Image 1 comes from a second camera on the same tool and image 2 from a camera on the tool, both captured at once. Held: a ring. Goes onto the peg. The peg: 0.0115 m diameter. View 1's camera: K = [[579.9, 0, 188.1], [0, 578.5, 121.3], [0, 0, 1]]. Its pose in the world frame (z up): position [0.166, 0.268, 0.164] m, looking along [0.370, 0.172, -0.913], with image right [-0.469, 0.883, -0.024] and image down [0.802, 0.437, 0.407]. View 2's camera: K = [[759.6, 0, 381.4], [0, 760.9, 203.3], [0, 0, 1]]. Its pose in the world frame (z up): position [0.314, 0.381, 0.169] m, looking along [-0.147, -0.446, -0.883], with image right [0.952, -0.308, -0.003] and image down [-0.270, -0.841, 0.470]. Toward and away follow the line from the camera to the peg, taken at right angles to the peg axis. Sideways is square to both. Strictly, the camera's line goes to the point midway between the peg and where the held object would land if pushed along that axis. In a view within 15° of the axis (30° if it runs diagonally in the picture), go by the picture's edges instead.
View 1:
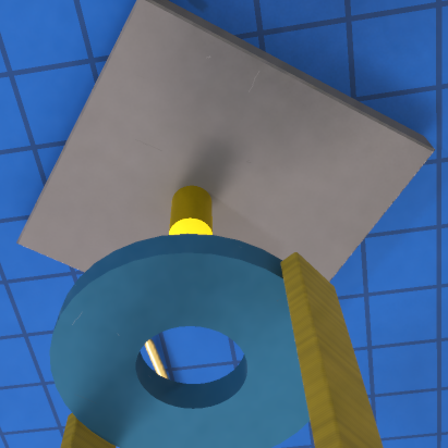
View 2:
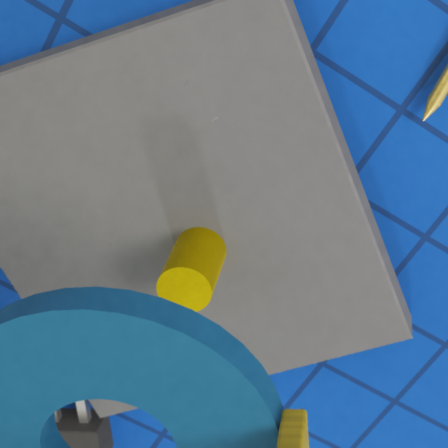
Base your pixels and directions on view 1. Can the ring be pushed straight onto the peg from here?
Yes. It's lined up and straight, so slide it straight on.

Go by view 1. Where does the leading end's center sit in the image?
[192, 345]

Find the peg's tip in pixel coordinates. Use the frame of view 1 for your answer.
[190, 236]

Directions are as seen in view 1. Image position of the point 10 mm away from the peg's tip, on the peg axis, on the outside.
[189, 260]

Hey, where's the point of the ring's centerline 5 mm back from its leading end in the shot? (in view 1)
[191, 365]

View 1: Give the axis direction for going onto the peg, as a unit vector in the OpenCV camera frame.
[0.02, -0.41, 0.91]

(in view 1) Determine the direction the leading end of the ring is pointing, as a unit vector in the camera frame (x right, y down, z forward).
[0.03, -0.41, 0.91]

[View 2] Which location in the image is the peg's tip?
[184, 290]

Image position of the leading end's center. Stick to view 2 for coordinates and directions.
[120, 423]

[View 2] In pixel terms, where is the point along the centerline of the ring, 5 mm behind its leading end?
[111, 446]

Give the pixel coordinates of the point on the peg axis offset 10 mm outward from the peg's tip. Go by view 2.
[172, 319]

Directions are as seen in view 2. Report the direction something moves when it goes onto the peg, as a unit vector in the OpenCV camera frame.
[0.00, -0.47, 0.88]

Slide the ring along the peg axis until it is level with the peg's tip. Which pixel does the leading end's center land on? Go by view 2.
[177, 290]

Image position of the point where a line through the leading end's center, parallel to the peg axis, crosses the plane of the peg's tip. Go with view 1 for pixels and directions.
[194, 233]
